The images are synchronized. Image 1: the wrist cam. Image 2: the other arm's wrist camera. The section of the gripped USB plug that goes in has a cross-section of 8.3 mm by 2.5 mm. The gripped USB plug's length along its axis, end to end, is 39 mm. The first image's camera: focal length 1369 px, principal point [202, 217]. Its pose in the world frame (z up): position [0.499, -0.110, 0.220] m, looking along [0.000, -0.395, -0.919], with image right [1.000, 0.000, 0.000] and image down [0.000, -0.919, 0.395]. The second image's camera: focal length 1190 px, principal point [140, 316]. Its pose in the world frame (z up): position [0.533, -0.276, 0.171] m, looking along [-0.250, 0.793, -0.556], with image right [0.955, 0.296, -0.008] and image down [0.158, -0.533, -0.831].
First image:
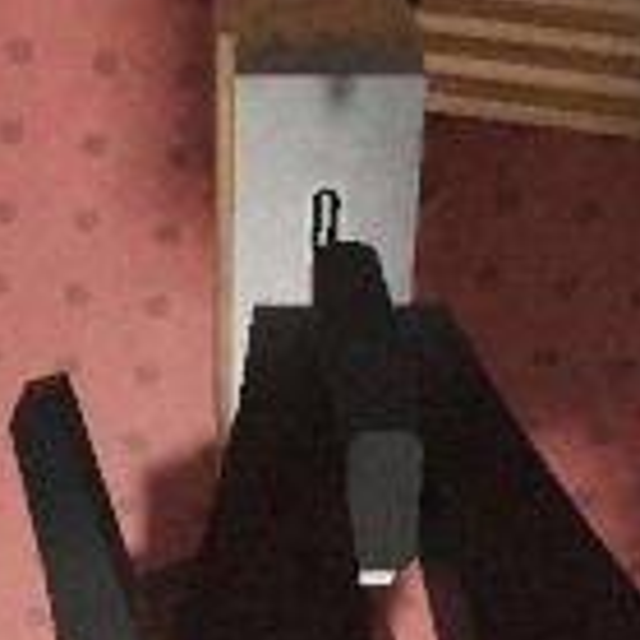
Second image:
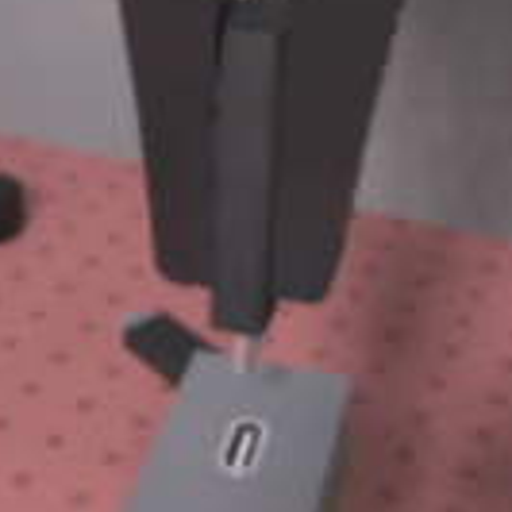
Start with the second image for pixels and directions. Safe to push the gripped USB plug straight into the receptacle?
Yes. It's lined up and straight, so push it straight in.
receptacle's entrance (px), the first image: [325, 224]
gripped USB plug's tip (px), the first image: [336, 276]
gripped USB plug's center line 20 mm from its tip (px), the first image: [356, 376]
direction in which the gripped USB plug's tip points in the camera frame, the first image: [0.00, -0.39, 0.92]
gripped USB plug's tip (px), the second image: [247, 353]
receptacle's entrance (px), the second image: [243, 445]
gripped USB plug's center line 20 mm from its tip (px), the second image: [256, 192]
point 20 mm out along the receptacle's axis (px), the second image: [250, 301]
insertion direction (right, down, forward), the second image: [0.01, 0.83, 0.56]
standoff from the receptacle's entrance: 13 mm
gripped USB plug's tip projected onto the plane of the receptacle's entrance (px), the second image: [243, 445]
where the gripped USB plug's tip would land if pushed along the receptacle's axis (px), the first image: [325, 224]
